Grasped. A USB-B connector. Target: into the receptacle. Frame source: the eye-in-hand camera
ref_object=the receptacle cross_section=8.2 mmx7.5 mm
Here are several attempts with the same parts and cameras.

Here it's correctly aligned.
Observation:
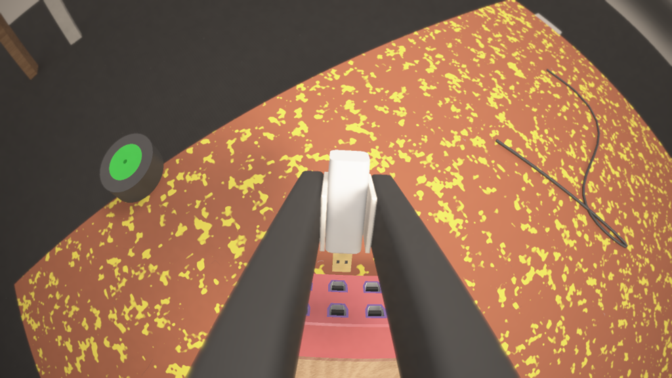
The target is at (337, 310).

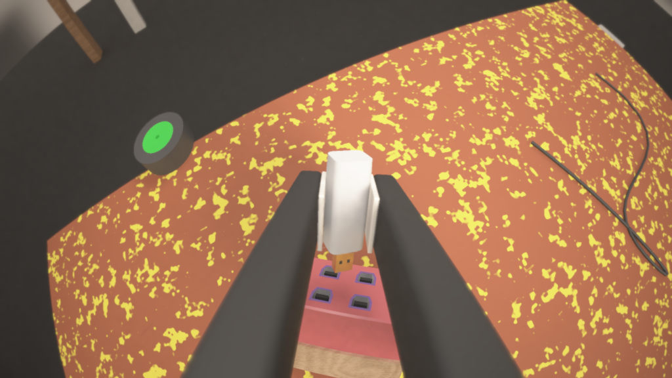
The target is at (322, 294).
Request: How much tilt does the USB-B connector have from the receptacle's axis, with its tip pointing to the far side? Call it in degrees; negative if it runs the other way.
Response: 0

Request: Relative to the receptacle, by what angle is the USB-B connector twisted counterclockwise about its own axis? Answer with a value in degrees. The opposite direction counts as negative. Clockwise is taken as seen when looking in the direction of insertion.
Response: 33

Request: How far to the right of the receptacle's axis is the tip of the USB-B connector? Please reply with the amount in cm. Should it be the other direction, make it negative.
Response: 0.79

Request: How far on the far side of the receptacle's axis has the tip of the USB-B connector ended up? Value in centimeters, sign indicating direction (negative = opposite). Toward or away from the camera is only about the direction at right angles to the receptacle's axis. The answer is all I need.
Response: -0.05

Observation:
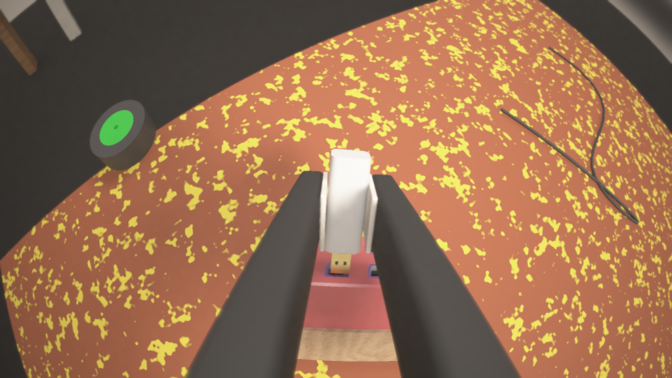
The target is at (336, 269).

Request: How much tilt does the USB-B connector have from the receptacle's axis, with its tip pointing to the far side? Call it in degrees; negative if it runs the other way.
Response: -4

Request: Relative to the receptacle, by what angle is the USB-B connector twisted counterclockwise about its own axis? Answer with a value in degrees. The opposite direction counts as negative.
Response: 0

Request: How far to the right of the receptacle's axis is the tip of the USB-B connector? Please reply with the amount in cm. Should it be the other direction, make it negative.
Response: 0.14

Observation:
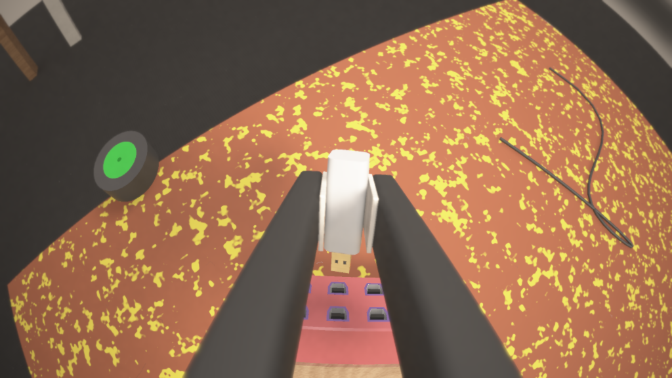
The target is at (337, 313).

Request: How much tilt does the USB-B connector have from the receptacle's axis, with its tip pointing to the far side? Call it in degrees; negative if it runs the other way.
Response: 0

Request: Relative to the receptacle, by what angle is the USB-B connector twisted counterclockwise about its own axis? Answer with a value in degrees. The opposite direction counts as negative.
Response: -10

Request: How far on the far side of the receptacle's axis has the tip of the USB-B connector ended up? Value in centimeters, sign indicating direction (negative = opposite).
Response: 0.64

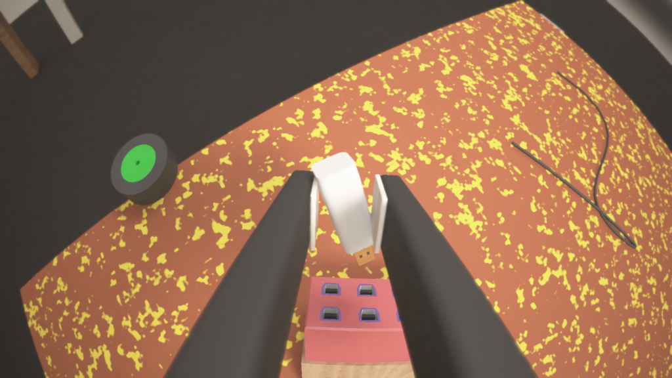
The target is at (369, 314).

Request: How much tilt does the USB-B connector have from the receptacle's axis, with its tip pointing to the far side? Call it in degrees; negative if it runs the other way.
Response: 14

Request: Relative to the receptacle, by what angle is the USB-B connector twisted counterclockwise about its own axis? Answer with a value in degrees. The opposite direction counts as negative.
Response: 18

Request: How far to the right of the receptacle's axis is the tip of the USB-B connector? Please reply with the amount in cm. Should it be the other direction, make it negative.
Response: -0.64

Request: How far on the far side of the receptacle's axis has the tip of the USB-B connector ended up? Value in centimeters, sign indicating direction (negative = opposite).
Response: 0.79

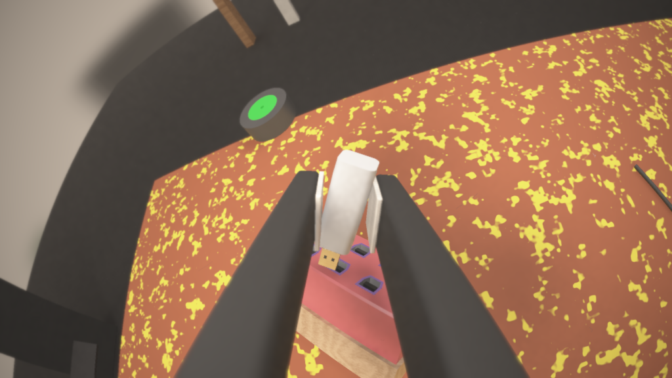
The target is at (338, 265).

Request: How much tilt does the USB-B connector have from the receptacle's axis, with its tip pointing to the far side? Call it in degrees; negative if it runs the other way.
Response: 5

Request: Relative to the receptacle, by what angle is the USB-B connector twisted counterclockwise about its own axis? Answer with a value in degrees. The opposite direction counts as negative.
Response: 26

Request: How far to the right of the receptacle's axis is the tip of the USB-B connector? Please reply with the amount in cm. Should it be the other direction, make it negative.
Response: -0.44

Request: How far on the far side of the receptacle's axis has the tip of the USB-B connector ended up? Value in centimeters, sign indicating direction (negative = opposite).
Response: -0.44

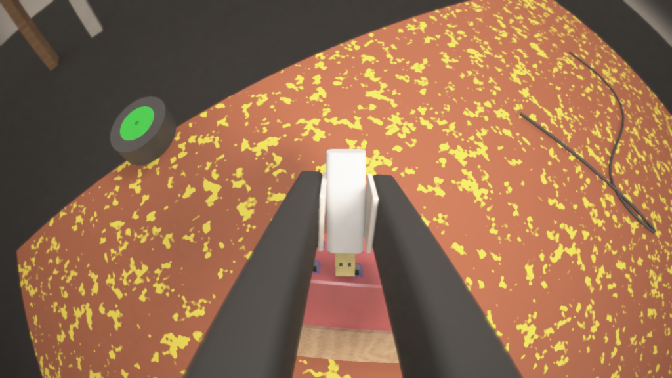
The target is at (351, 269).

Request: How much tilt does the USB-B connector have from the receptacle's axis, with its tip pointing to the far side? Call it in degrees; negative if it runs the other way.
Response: -10

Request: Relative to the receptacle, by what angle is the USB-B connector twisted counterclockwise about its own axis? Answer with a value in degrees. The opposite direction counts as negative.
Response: 0

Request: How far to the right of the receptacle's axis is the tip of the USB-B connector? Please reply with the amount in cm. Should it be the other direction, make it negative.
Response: -0.27

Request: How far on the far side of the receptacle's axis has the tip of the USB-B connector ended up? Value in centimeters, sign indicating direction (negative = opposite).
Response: -0.41

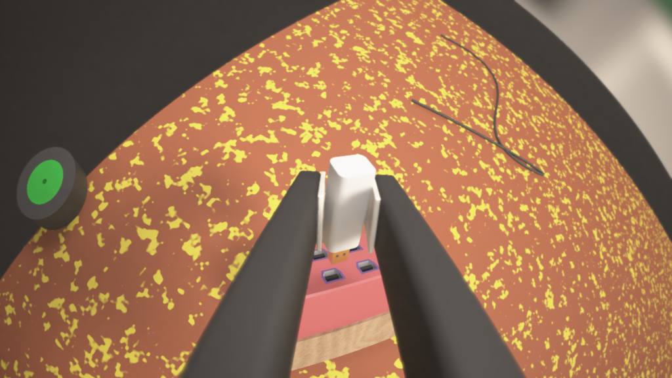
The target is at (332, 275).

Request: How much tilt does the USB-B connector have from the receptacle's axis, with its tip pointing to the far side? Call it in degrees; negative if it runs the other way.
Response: 14

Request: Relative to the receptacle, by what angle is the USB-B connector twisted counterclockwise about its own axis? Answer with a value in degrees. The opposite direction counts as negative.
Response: 1

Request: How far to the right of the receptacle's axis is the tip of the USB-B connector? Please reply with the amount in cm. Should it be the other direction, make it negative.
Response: 0.18

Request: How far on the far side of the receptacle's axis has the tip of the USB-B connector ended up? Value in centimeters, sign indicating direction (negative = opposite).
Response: 0.02
